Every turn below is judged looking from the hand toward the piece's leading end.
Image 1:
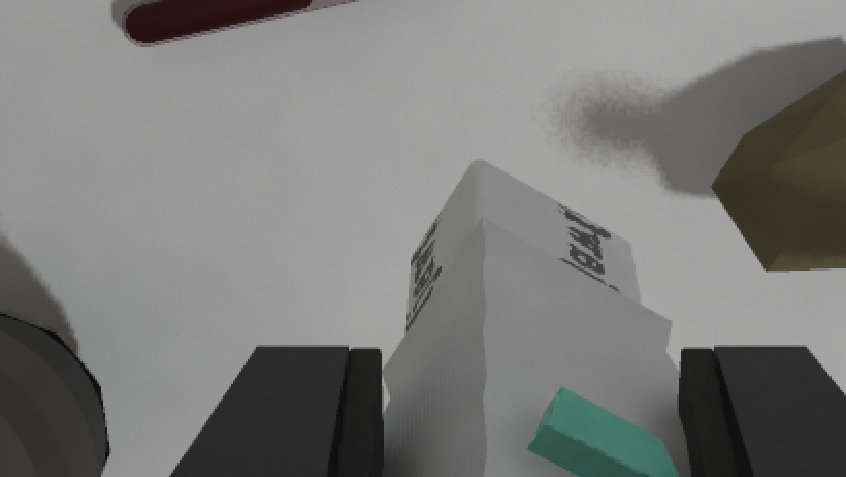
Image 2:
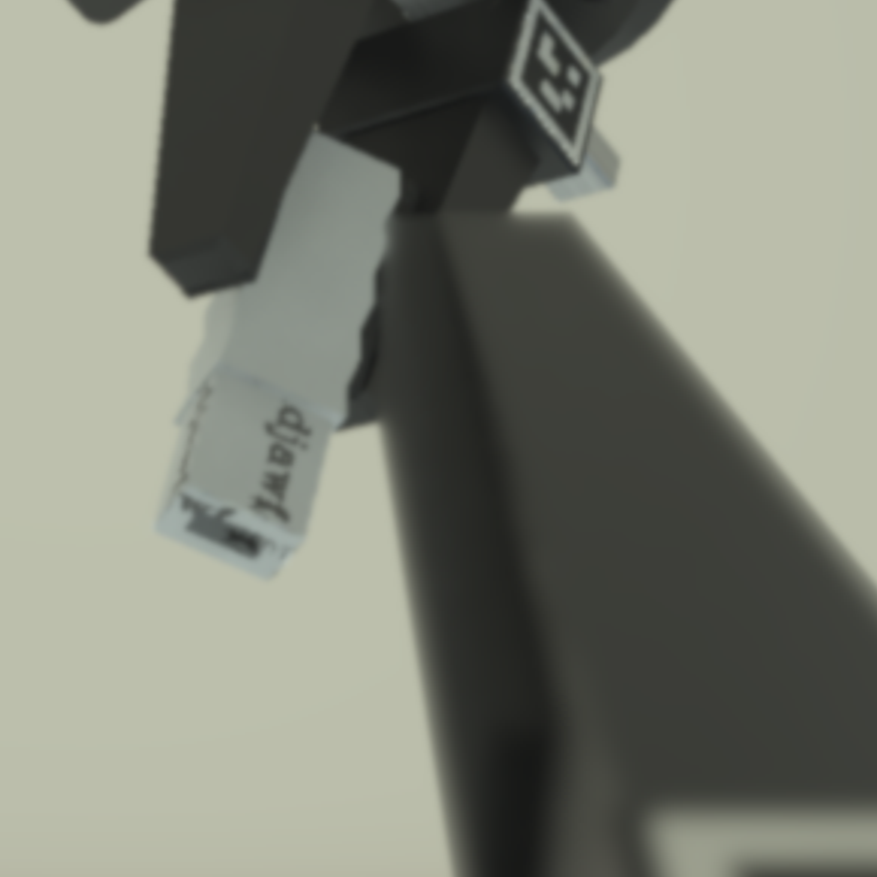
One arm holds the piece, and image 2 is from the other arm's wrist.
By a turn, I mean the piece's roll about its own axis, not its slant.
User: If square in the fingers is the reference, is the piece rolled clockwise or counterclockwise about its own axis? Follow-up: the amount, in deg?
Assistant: Clockwise, 31°
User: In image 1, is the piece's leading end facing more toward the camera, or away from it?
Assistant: Away
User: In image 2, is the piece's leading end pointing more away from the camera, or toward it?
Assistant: Toward
